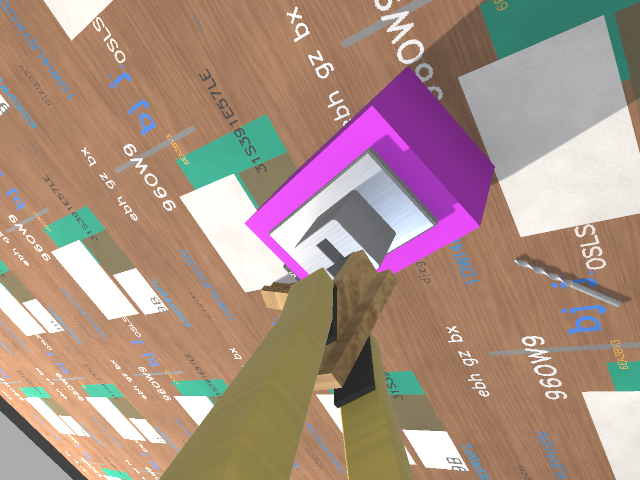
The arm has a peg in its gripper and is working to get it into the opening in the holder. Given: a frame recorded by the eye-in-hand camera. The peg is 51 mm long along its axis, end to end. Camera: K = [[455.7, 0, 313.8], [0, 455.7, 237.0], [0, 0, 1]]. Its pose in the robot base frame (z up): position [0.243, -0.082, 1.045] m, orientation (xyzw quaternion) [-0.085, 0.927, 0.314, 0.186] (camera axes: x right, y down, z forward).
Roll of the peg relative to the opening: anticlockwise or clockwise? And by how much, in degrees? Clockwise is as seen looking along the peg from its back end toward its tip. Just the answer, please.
11 degrees clockwise
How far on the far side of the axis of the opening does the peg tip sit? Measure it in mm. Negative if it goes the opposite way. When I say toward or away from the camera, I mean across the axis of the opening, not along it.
-9.9
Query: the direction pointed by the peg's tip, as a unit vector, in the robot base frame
[-0.05, 0.03, -1.00]
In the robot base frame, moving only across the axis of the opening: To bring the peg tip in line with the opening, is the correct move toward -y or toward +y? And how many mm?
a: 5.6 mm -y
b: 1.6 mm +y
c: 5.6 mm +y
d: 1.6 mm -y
c
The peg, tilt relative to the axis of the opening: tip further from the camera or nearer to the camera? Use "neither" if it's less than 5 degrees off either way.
neither
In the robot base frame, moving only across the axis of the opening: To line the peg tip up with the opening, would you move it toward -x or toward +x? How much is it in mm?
15.3 mm +x
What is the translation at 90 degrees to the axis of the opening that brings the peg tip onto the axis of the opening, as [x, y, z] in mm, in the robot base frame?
[15.3, 5.6, 0.0]
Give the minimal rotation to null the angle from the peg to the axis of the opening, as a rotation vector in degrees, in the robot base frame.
[-2, -3, 0]
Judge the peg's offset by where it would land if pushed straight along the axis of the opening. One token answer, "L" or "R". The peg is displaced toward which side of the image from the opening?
R
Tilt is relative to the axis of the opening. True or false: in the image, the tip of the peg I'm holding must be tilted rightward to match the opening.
False
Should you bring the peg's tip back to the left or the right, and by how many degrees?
The left, 3°
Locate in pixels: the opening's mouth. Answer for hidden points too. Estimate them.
x=335, y=257
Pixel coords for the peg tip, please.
x=368, y=268
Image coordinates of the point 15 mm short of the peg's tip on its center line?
x=353, y=293
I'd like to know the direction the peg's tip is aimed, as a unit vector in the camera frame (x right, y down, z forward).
[0.44, -0.51, 0.74]
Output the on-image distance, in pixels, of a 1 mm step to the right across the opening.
2.5
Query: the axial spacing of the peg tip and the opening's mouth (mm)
7.0
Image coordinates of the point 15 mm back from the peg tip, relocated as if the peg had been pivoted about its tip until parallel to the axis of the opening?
x=355, y=294
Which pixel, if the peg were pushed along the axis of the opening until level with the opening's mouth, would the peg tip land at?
x=374, y=257
